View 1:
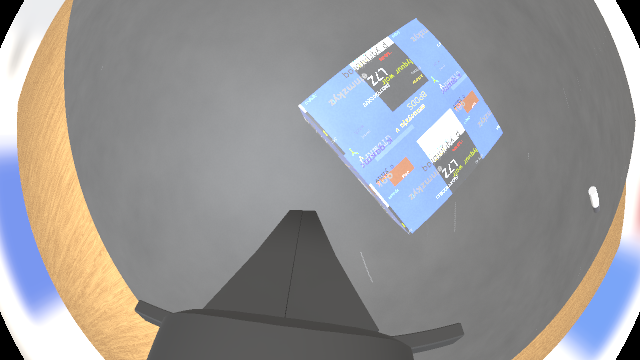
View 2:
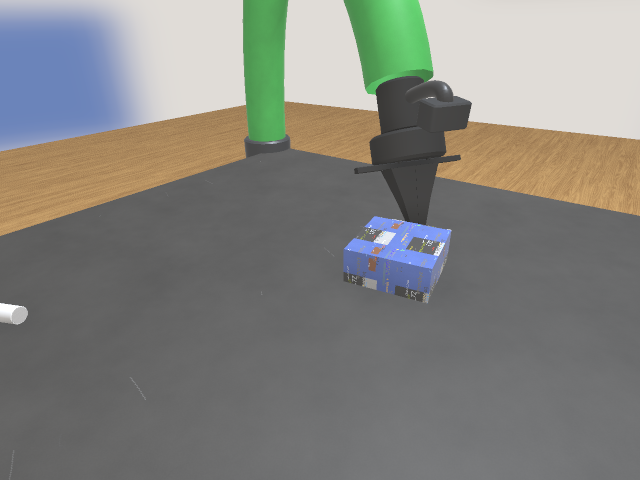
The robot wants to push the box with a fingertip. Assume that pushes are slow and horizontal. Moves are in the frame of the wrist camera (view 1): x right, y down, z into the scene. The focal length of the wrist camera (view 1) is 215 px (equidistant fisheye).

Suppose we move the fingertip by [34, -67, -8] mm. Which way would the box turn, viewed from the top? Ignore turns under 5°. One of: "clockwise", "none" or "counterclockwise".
clockwise
